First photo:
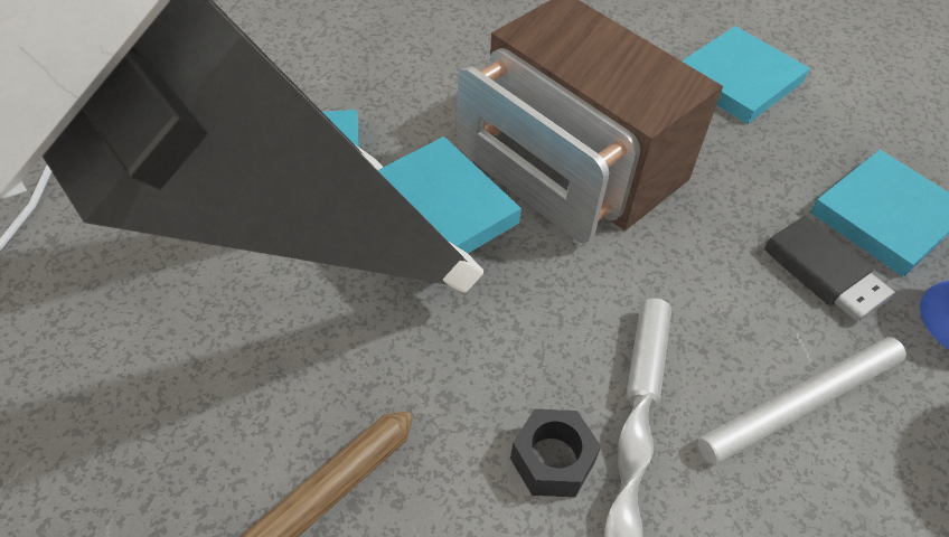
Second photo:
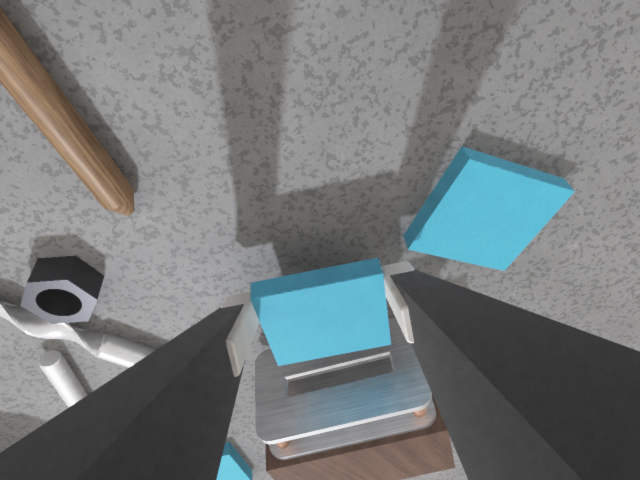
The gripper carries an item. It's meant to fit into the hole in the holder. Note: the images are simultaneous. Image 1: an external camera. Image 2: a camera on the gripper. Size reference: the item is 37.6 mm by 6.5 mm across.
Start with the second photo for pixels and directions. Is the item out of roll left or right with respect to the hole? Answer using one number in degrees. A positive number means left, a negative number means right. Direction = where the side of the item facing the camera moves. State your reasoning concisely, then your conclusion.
Across its leading end, its midline runs from (277, 357) to (389, 336)
Matched to the hole, that would run from (277, 357) to (389, 336)
So it's rolled about 0°
Answer: 0
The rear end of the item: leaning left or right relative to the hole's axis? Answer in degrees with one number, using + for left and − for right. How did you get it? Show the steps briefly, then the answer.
Leading end at (333, 347)
30 mm back along its center line: (318, 289)
If it were straight, that would be at (308, 291)
The difference has a component of 9.6 px right
At about 3.46 px/mm, that's 9.6 / 3.46 = 2.8 mm
Its rear end leans asin(2.8 / 30) = 5° that way, so its leading end points left
Answer: -5
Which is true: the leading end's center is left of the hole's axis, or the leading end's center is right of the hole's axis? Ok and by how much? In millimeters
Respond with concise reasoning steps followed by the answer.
Leading end at (333, 347), hole at (338, 374)
Gap along the axis ≈ 15.4 mm
Pushed straight in, it lands at (343, 370)
Its miss has a component of 6.5 px right
Scale that way ≈ 2.84 px/mm
Offset = 6.5 / 2.84 = 2.3 mm
Answer: Right, 2.3 mm
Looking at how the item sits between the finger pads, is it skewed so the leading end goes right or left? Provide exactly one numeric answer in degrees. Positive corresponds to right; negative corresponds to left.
0
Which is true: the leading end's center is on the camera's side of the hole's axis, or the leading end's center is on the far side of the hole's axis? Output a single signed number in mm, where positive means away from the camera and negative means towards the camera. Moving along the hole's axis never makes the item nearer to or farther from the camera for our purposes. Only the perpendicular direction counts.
0.5
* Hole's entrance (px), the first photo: (521, 156)
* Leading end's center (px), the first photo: (481, 178)
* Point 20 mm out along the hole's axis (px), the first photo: (475, 187)
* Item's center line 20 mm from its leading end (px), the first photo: (428, 207)
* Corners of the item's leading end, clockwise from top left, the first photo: (444, 136), (521, 208), (519, 222), (444, 151)
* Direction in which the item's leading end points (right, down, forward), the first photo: [0.79, -0.47, 0.40]
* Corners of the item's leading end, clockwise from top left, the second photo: (277, 349), (387, 328), (391, 344), (278, 366)
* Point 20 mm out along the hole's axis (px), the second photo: (324, 343)
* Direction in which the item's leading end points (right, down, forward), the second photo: [0.16, 0.71, 0.68]
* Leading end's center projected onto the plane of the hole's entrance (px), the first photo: (516, 154)
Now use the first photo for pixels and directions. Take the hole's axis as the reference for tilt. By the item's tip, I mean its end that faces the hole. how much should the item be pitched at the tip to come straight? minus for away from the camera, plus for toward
-3°
